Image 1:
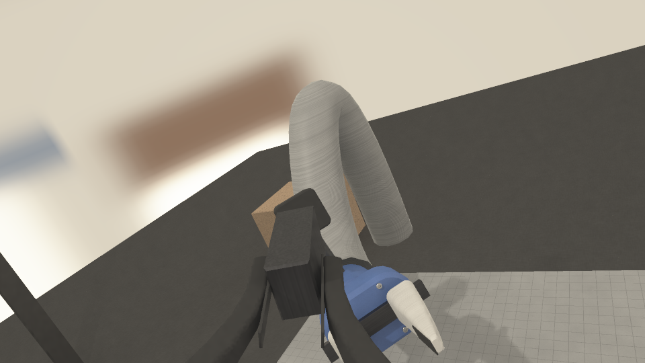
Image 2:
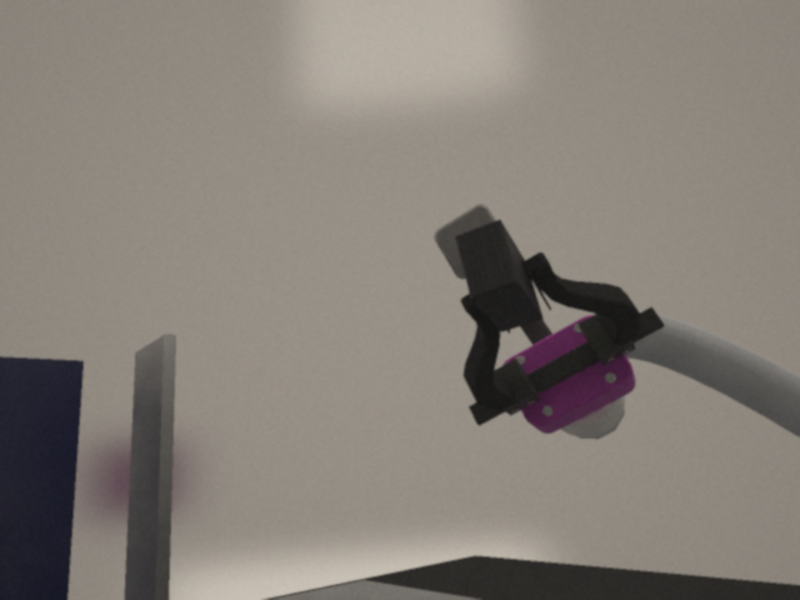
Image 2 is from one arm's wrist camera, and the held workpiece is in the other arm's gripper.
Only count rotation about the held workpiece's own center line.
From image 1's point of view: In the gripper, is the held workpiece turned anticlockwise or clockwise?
anticlockwise
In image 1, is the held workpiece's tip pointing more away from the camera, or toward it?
away
